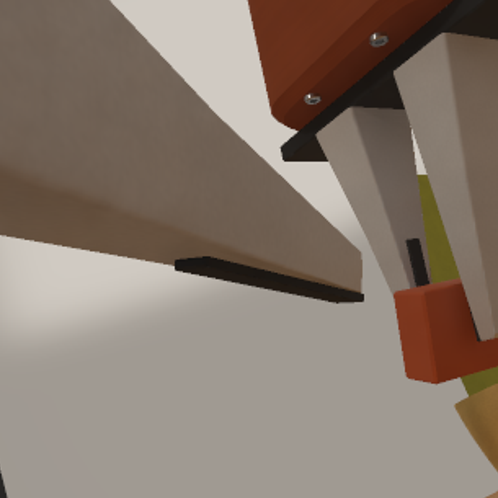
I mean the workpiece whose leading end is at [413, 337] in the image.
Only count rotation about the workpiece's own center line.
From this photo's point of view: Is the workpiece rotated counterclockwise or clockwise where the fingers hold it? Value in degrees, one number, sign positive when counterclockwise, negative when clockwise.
-11
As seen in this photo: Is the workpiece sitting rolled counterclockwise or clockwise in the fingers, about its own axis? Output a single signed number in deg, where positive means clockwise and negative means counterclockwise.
11
